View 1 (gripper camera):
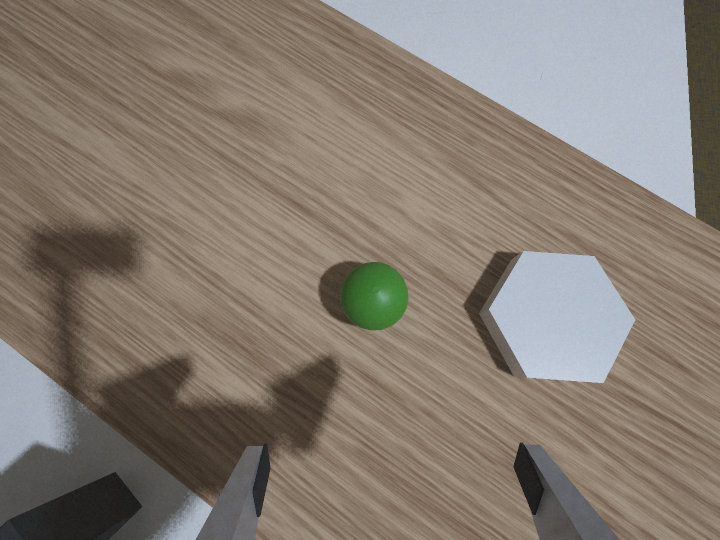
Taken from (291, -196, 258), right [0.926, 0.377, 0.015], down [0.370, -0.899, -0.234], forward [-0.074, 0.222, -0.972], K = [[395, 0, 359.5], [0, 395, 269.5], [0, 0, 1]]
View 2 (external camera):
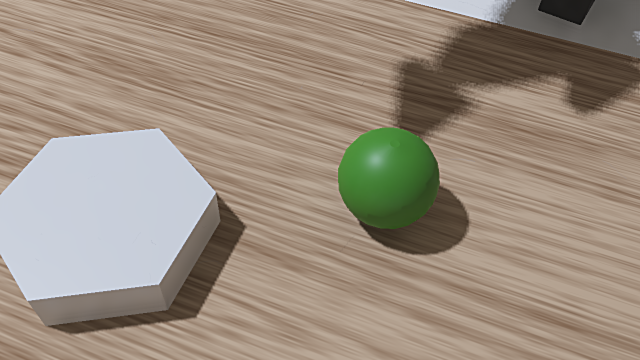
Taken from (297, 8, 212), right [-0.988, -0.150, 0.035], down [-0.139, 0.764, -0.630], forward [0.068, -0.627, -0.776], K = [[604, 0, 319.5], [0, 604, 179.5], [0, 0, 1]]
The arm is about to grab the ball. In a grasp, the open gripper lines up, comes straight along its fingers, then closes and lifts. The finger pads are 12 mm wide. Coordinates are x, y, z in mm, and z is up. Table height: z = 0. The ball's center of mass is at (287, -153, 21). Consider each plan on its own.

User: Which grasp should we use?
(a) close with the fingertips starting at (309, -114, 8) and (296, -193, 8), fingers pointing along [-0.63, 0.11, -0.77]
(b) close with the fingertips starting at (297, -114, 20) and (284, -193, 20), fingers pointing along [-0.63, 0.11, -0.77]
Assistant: (b)
